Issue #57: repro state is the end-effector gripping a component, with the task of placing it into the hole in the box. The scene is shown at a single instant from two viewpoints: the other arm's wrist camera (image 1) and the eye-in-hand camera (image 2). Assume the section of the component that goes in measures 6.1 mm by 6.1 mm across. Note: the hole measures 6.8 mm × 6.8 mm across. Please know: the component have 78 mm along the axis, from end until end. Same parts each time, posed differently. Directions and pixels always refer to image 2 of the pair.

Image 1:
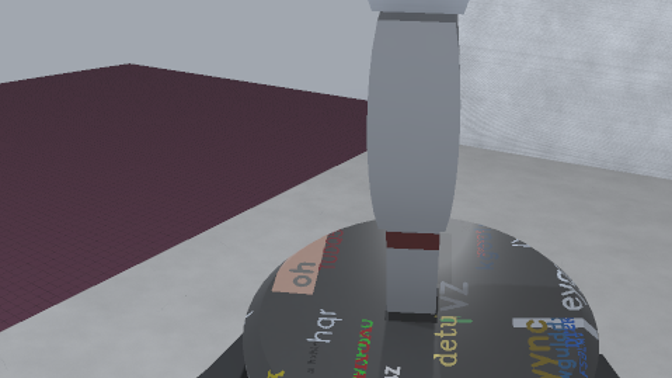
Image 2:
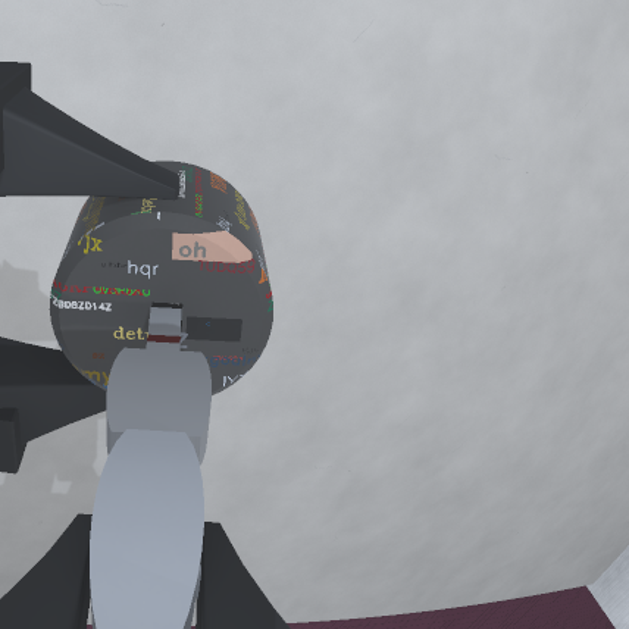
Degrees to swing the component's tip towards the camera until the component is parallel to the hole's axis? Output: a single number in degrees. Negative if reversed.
0

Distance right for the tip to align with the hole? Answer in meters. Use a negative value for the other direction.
0.0000

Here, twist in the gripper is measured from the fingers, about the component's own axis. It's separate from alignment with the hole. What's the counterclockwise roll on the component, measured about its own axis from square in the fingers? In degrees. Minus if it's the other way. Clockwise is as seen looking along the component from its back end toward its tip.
0

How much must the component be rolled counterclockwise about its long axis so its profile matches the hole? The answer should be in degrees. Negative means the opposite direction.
0

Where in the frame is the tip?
(165,320)

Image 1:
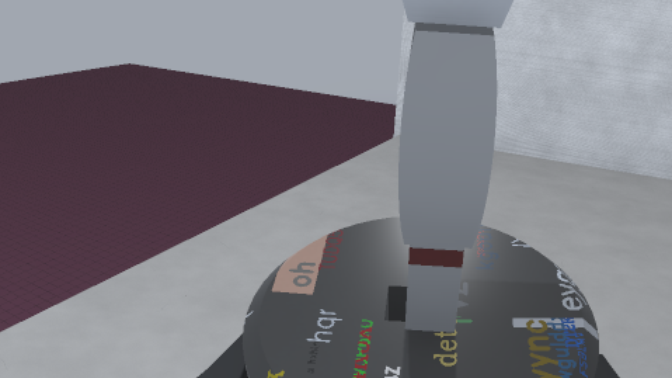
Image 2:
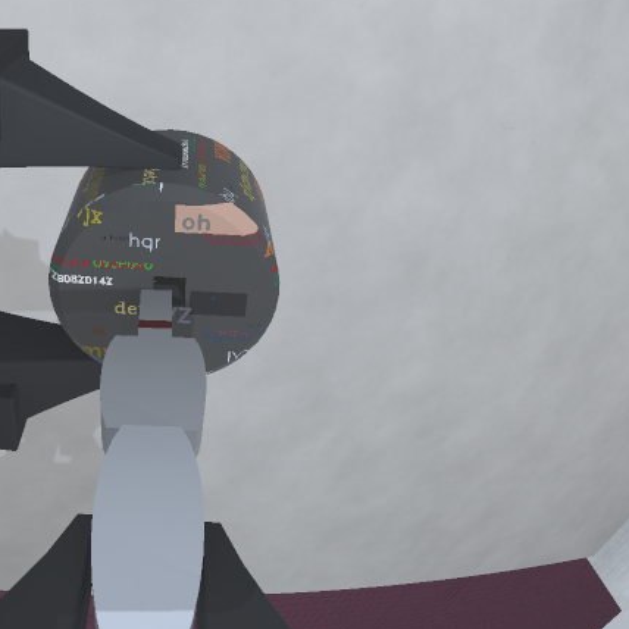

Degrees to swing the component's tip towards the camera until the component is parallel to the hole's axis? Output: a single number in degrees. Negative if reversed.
-2

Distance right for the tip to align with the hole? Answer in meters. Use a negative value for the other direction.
0.0023

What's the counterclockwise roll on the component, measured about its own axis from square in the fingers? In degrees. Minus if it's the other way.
0

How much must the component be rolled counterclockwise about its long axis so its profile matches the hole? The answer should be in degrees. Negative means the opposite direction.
0

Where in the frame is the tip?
(156,302)

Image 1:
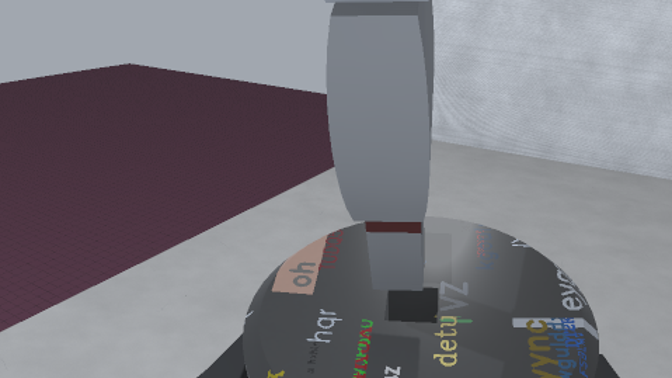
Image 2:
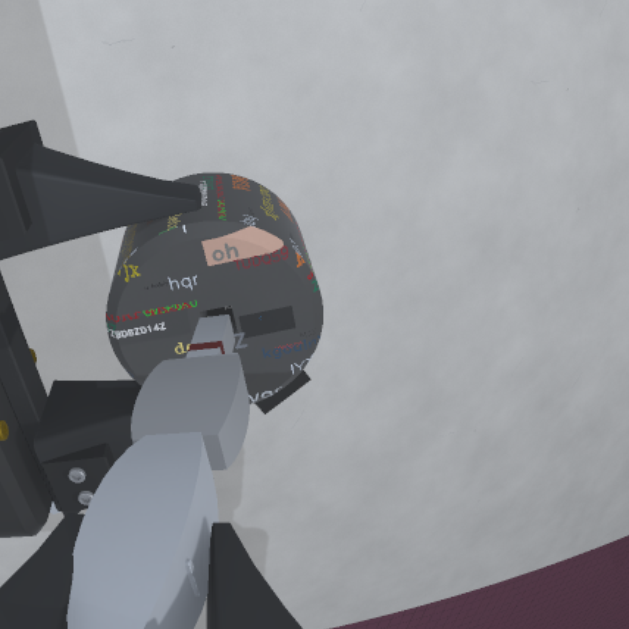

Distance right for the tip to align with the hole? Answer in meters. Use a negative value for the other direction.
0.0003

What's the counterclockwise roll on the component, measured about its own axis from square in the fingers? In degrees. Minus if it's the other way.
17

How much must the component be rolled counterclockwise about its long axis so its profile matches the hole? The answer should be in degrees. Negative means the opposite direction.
0

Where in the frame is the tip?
(217,328)

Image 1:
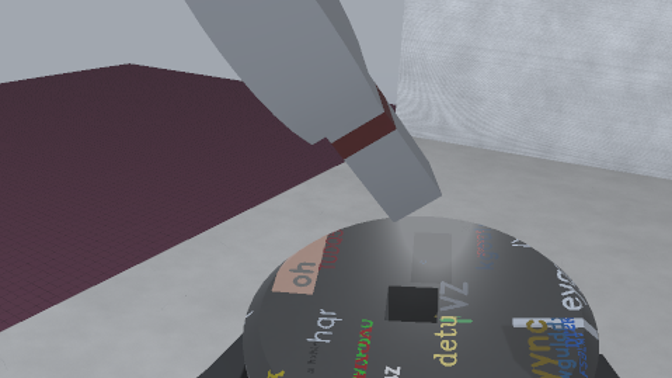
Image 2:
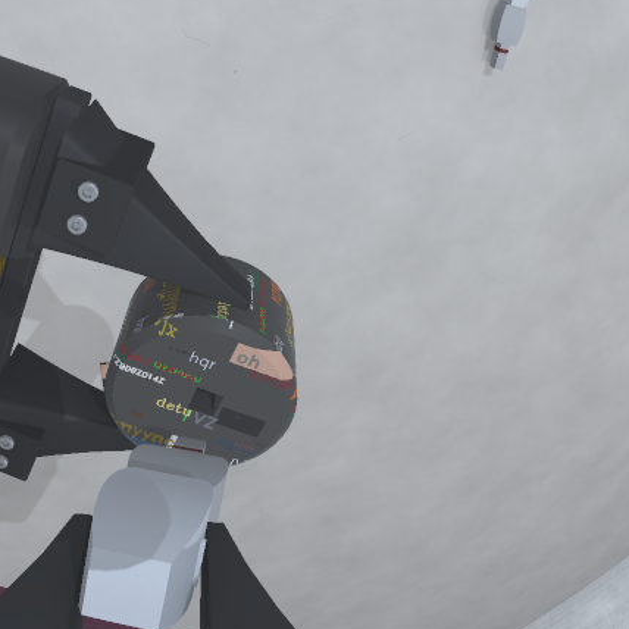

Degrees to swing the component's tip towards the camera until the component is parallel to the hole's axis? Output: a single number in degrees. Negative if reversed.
30

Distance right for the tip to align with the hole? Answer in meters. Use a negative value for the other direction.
0.0019

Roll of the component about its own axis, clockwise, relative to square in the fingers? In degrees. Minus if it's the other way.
6

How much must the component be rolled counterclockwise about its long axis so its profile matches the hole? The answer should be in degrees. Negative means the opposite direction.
-14

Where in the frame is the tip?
(190,451)
